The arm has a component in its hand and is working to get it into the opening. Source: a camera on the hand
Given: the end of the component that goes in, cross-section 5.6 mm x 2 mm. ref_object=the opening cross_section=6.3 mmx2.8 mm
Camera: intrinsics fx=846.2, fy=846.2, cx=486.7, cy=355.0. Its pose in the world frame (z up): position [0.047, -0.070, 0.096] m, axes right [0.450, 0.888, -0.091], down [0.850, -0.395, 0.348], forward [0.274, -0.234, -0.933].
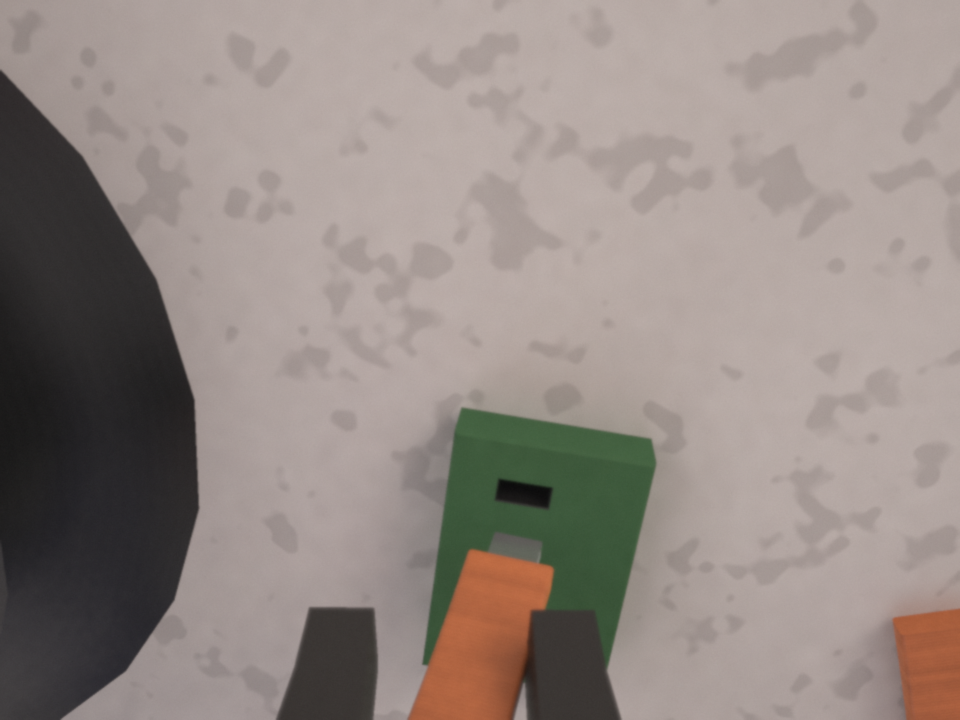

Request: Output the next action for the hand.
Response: Tilt the component's rear end 7 degrees to the right and 3 degrees toward the viewer, pivoting on its leading end. Turn it 2 degrees clockwise, as seen from its rear end. Move the component 3.4 mm toward the viewer. Then guide it straight in.
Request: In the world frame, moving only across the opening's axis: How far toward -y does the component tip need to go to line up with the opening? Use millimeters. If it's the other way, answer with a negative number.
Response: -1.8
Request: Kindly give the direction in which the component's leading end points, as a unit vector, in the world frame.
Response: [0.02, 0.13, -0.99]
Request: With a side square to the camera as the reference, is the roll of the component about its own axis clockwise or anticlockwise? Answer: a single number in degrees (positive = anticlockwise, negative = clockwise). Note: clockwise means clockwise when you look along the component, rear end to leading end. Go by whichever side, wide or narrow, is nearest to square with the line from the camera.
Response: 8
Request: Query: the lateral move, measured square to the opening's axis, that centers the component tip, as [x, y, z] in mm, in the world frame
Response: [-2.9, 1.8, 0.0]
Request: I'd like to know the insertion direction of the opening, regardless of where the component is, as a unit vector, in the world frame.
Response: [0.00, 0.00, -1.00]
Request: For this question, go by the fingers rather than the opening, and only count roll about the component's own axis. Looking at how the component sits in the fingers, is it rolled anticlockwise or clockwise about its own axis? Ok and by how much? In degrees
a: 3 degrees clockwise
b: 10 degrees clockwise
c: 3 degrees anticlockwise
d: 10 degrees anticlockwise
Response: a
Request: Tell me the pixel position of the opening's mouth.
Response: (523, 494)
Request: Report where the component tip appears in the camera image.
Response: (518, 543)
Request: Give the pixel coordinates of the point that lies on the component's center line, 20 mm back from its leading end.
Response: (478, 666)
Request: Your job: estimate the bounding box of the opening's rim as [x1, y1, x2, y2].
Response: [495, 479, 551, 508]
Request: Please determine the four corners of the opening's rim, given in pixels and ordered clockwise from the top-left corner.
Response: (499, 479), (551, 488), (547, 508), (495, 500)
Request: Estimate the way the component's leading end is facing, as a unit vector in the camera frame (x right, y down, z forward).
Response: [0.22, -0.38, 0.90]
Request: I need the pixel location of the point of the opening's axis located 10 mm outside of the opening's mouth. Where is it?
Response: (519, 540)
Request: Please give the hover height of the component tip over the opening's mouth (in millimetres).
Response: 5.4 mm
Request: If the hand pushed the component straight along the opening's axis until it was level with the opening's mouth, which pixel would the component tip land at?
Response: (520, 518)
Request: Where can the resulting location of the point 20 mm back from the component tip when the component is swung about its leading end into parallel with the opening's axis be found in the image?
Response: (505, 663)
